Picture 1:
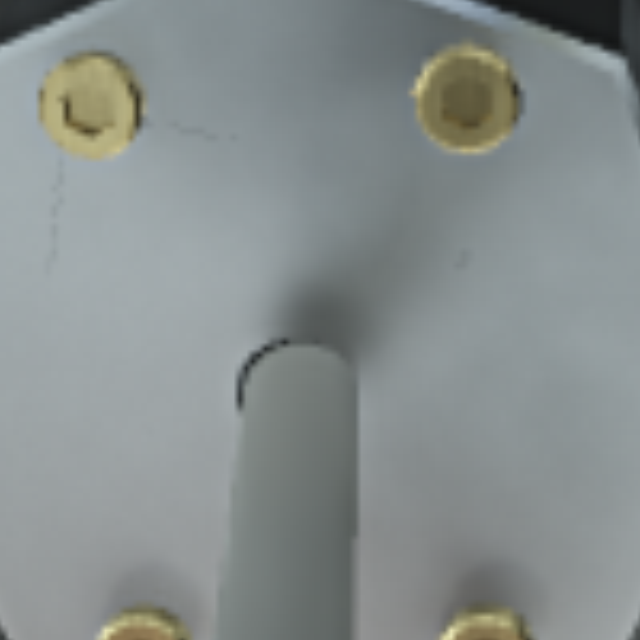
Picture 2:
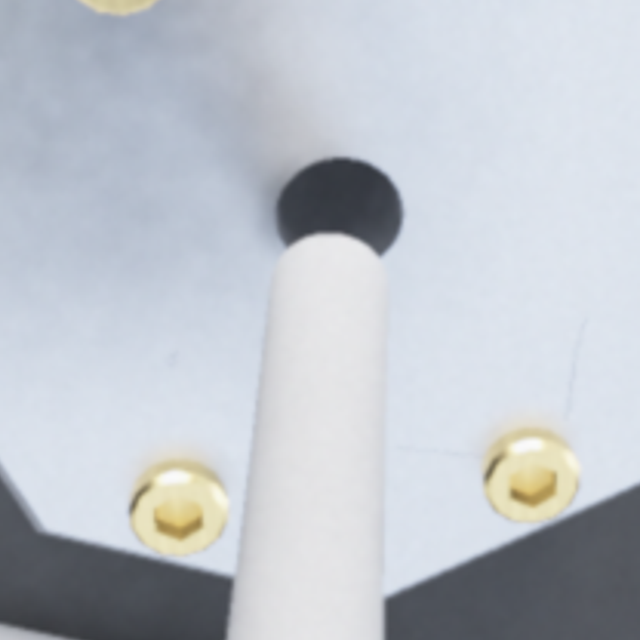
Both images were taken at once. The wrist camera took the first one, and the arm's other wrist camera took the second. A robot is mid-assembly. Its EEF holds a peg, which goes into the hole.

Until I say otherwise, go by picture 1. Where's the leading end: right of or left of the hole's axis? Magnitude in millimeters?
right, 0.3 mm
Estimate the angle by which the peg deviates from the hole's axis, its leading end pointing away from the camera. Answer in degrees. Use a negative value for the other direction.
-1
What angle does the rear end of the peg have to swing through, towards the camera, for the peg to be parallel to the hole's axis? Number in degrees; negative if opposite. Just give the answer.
1
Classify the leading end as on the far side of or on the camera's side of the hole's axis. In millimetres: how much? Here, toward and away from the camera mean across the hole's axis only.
camera's side, 2.6 mm
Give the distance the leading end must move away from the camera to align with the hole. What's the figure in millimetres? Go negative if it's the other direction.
2.6
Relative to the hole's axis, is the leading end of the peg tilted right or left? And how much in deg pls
left, 6 degrees
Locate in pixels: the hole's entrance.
(296, 397)
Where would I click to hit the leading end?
(301, 395)
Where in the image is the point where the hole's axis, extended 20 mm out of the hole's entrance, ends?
(255, 526)
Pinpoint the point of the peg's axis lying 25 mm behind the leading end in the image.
(287, 588)
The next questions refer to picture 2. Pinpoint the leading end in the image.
(329, 288)
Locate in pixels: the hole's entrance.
(339, 215)
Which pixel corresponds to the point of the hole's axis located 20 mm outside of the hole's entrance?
(362, 369)
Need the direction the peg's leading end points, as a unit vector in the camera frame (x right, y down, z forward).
[-0.03, -0.42, 0.91]
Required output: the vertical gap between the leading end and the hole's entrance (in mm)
5.5 mm
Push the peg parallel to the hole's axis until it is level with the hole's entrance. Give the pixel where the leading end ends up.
(324, 249)
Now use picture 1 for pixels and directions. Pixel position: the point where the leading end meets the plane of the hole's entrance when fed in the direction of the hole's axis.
(311, 364)
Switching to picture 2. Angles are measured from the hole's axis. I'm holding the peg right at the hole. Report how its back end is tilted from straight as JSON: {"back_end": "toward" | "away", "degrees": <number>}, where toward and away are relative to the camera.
{"back_end": "toward", "degrees": 3}
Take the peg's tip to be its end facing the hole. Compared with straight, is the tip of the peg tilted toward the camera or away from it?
The tip is tilted 3° away from the camera.
